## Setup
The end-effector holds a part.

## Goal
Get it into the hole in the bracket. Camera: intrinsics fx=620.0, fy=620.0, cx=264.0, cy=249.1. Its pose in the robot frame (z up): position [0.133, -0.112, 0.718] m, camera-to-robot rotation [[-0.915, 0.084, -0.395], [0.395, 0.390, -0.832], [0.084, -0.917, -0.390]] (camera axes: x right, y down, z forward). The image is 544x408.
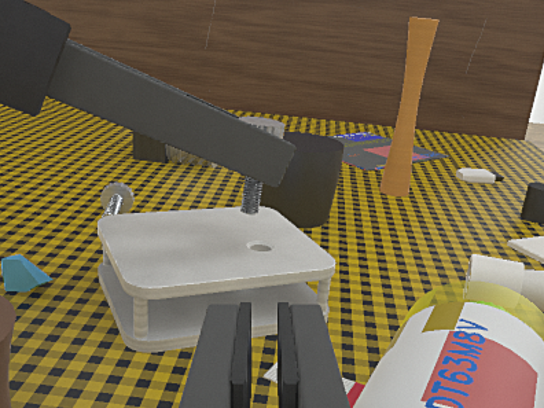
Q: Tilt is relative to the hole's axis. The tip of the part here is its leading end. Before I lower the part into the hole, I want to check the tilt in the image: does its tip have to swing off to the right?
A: Yes

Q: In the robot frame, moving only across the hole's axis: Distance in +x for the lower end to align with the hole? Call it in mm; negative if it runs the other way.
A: -6.1

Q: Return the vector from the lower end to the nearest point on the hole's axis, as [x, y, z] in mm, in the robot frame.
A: [-6.1, 1.4, 0.0]

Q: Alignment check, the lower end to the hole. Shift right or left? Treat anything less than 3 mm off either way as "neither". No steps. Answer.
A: right

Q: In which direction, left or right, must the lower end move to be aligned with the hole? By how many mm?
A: 6.1 mm right

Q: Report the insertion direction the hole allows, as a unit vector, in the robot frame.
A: [0.00, 0.00, -1.00]

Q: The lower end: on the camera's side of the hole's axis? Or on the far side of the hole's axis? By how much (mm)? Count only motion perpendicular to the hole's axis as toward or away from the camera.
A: 1.2 mm to the camera's side

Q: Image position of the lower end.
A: (249, 212)

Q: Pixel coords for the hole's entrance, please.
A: (260, 245)

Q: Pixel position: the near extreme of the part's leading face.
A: (249, 214)

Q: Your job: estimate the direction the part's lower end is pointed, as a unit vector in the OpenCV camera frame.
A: [-0.14, 0.92, 0.36]

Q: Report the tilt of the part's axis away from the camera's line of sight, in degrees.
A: 72

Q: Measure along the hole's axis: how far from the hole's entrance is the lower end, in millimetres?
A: 15.6 mm

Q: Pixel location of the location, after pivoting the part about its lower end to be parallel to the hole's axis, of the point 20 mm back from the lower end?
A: (252, 166)

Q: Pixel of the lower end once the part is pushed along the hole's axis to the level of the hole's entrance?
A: (246, 245)
